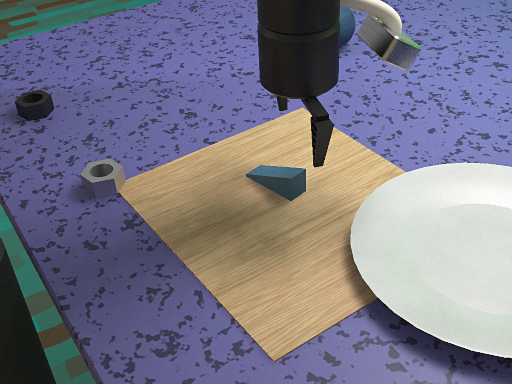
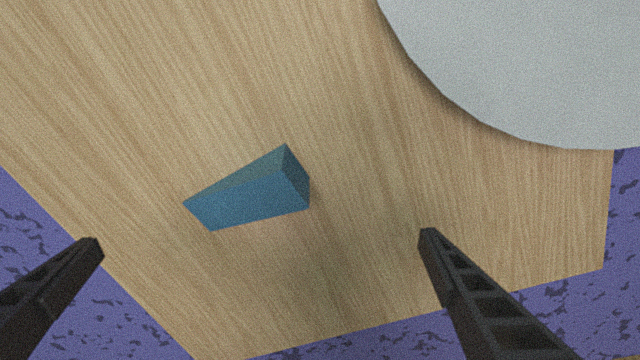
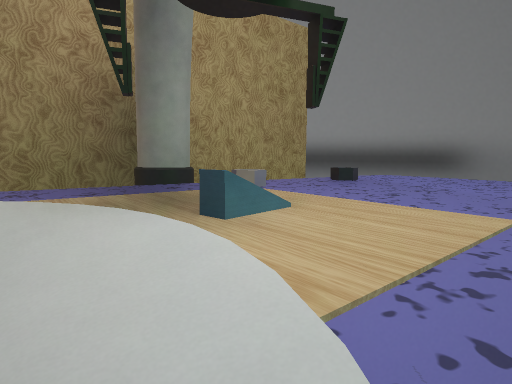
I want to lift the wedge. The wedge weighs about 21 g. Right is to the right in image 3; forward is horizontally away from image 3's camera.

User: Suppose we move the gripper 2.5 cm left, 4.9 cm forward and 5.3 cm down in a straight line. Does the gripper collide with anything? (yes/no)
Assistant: no
